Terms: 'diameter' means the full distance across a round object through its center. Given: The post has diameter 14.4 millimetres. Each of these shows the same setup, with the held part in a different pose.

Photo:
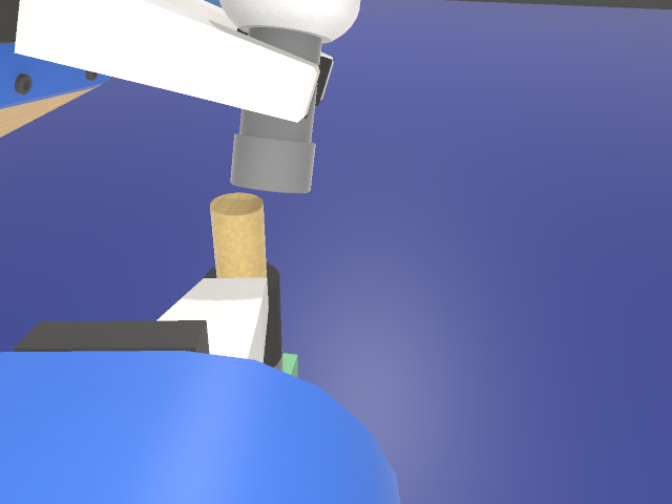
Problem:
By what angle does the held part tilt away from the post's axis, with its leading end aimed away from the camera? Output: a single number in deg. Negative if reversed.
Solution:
-18

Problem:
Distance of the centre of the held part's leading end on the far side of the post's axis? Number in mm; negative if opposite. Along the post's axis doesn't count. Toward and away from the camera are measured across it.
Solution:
-2.9

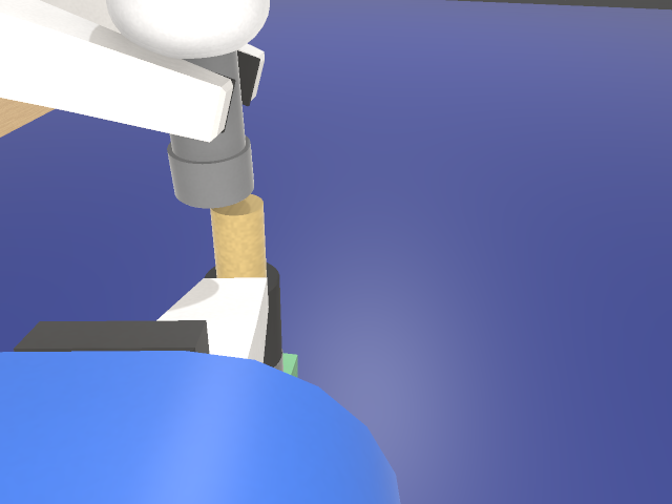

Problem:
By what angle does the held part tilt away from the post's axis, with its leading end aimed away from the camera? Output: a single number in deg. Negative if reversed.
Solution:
5

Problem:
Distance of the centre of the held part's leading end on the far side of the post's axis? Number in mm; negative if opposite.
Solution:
2.1

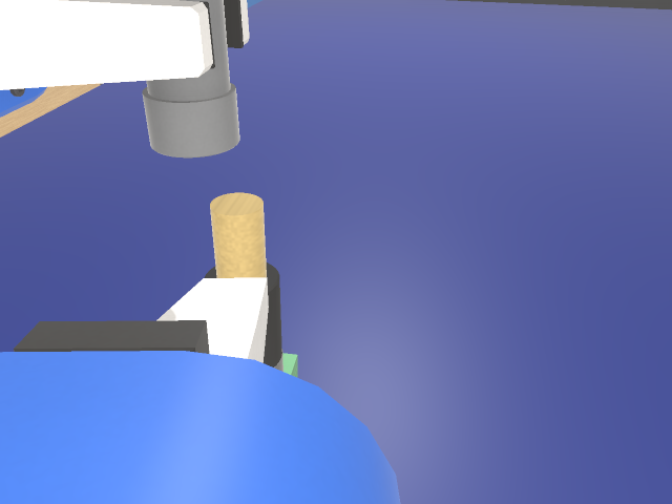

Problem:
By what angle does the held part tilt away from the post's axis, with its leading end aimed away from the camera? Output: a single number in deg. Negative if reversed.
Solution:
0

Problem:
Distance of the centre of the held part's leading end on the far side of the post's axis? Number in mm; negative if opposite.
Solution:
-6.9
